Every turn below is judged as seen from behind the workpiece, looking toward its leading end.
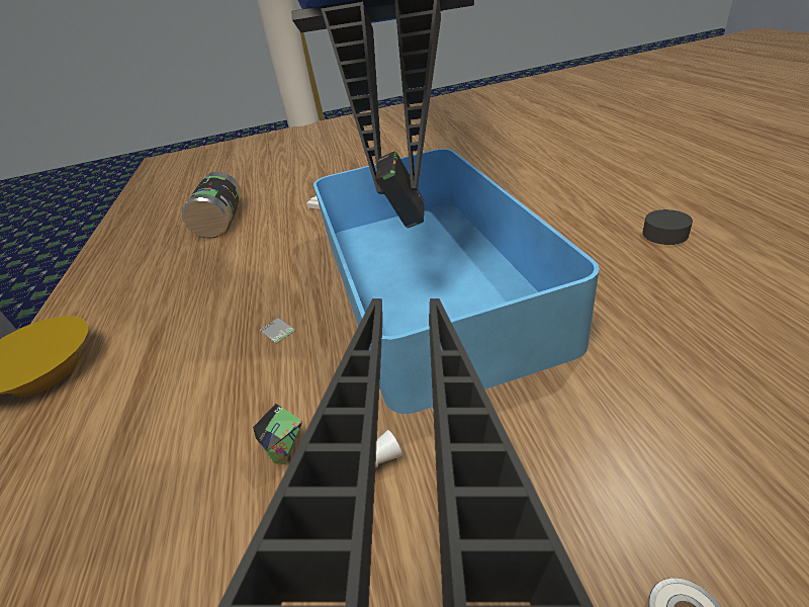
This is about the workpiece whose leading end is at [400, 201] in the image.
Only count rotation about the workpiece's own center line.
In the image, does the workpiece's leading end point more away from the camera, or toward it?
toward
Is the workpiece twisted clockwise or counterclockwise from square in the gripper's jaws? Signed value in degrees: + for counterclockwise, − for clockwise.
-19
